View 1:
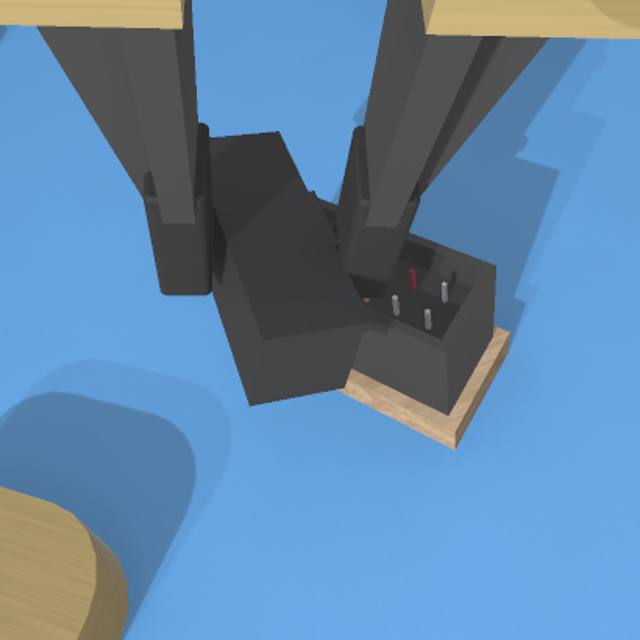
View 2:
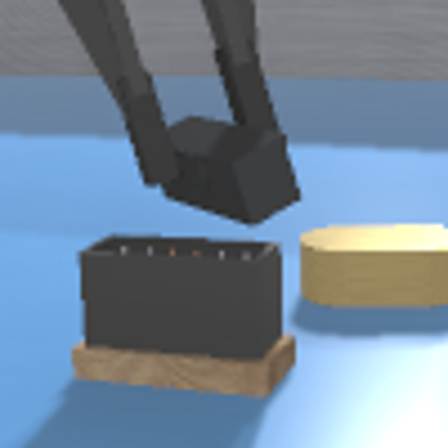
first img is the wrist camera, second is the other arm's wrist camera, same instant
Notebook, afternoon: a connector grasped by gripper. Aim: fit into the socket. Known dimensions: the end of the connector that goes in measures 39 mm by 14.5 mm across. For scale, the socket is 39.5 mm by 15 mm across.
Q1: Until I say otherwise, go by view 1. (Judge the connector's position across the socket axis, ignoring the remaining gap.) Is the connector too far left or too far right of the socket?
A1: left

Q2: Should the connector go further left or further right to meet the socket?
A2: right

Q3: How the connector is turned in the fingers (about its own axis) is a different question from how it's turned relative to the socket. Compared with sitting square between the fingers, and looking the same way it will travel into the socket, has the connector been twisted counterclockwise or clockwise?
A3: counterclockwise

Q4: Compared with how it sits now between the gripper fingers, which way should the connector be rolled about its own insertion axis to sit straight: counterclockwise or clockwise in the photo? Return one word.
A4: clockwise

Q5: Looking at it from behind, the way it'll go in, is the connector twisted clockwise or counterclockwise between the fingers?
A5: counterclockwise

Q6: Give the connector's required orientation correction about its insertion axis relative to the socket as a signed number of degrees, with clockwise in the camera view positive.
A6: -39°

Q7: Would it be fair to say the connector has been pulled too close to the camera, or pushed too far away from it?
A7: pulled

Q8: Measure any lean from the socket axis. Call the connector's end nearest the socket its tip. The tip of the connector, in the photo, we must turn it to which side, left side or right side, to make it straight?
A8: right

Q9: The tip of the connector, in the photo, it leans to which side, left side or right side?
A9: left

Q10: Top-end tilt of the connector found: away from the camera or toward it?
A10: The top end is tilted 3° away from the camera.

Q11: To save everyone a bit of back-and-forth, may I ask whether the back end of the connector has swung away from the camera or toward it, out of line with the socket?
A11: Away
